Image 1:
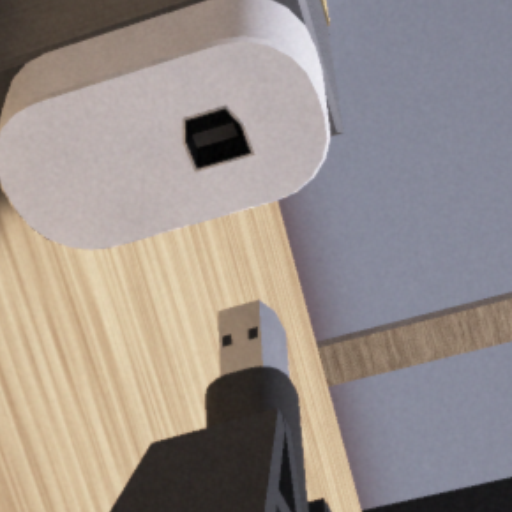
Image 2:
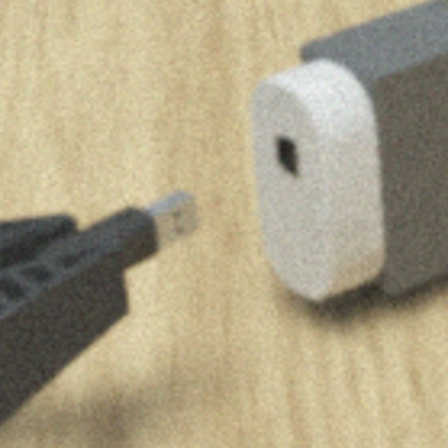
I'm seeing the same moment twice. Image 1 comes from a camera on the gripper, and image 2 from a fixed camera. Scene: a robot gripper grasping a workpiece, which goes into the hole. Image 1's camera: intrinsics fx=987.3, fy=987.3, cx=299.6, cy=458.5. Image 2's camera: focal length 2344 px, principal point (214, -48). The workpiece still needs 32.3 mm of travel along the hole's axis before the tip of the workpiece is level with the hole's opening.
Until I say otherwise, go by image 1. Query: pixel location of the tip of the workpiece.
(248, 321)

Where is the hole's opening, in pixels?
(214, 138)

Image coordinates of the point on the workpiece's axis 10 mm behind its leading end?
(251, 380)

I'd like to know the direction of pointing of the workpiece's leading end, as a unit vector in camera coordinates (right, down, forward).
[-0.07, -0.82, 0.56]

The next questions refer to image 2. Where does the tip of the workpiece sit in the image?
(187, 208)

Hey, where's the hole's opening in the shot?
(287, 155)

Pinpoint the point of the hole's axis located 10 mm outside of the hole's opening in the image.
(249, 169)

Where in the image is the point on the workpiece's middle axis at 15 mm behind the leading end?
(132, 235)

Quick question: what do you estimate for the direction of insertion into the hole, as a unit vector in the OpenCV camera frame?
[0.82, -0.26, 0.52]

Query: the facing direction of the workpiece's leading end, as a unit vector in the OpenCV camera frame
[0.73, -0.31, 0.61]

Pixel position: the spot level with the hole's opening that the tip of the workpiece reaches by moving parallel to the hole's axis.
(311, 160)

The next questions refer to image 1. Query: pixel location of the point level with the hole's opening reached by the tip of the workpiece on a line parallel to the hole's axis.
(245, 185)

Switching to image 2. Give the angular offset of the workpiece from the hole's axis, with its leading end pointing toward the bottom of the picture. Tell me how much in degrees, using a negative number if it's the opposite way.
-5

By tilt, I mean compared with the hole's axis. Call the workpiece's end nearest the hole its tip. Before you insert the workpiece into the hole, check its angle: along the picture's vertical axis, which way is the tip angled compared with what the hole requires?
Up

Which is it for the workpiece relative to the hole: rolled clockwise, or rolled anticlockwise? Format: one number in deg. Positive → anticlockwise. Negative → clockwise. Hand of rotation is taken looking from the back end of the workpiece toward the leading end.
+2

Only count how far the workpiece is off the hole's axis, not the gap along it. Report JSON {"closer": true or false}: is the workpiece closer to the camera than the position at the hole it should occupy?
{"closer": true}

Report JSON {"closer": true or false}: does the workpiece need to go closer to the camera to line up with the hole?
{"closer": false}

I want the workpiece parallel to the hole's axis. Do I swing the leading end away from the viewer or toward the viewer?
toward

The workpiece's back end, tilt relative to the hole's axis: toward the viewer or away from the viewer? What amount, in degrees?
toward, 6°

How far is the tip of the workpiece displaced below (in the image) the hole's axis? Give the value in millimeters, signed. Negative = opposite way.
+3

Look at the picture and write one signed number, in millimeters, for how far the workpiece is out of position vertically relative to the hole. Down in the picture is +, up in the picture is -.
+3 mm
